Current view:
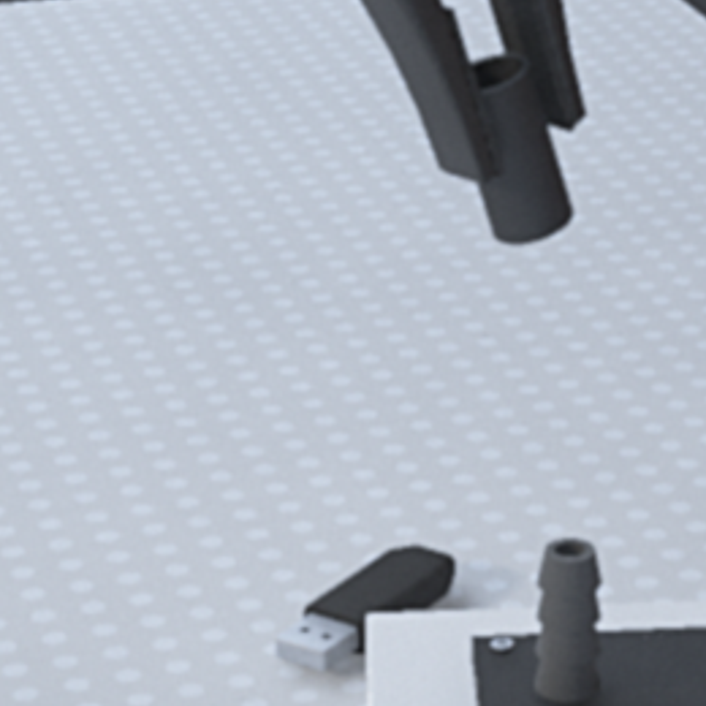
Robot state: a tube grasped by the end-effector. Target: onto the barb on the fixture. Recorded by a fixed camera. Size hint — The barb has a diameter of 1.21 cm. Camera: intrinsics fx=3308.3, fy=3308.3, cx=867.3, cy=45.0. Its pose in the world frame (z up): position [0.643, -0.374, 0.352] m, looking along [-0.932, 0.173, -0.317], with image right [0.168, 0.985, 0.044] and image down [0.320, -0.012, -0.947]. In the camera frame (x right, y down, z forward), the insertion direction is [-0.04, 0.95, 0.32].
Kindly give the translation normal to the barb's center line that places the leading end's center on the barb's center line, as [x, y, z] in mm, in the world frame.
[-4.9, 7.7, 0.0]

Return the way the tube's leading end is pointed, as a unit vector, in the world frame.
[-0.08, 0.28, -0.96]

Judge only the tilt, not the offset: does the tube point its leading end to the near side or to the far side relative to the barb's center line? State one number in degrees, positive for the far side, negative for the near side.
6

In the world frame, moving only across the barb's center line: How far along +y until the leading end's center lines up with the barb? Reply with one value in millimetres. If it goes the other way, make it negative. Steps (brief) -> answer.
Move right ≈ 7.3 mm, along [0.08, 1.00, 0.00]
Move to the far side ≈ 5.5 mm, along [-1.00, 0.08, 0.00]
y: 7.3 × 1.0 + 5.5 × 0.08 = 7.7 mm
So: 7.7

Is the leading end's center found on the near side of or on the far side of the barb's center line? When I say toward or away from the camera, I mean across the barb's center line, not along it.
near side

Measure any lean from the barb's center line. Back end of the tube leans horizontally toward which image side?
Left

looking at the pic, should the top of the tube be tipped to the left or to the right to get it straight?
right

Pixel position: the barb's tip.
x=570, y=549

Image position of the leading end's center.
x=533, y=224

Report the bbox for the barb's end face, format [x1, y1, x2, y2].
[544, 537, 595, 561]

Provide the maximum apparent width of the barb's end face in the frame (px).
52 px

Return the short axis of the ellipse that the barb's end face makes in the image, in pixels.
24 px

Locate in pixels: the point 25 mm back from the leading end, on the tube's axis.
x=495, y=99

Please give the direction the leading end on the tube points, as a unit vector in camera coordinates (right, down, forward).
[0.22, 0.88, 0.42]

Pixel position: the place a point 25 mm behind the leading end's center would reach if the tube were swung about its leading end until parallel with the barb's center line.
x=535, y=88

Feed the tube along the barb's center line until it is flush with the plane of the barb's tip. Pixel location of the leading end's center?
x=529, y=563
